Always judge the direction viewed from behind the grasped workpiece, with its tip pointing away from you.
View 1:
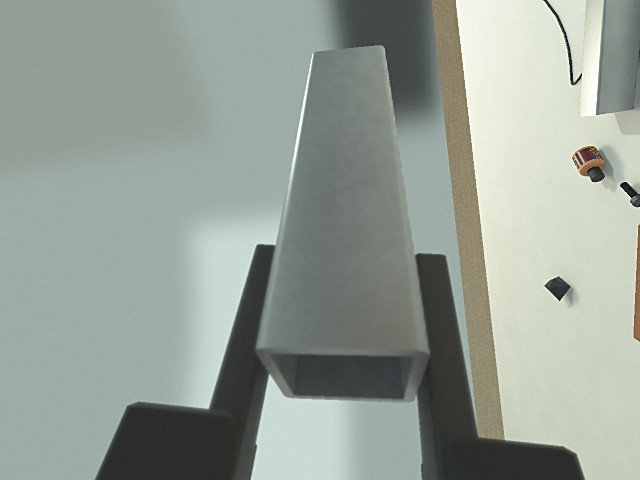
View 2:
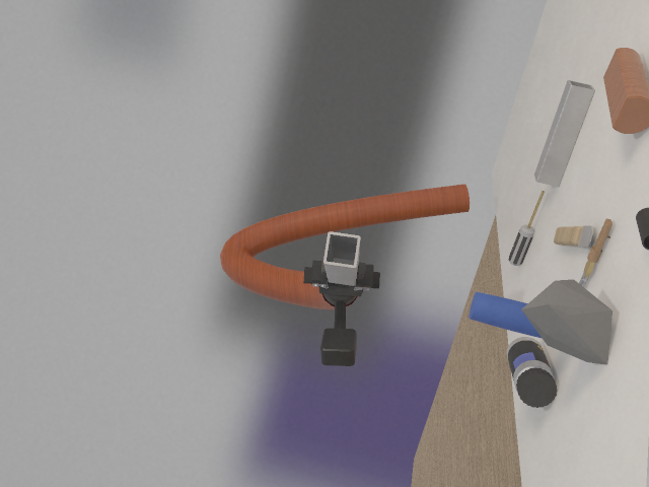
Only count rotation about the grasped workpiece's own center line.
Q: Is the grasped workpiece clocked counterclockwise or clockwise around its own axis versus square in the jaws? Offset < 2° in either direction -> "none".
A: counterclockwise

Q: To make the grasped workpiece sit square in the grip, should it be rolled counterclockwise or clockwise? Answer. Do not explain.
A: clockwise

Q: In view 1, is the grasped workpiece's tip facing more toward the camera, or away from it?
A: away
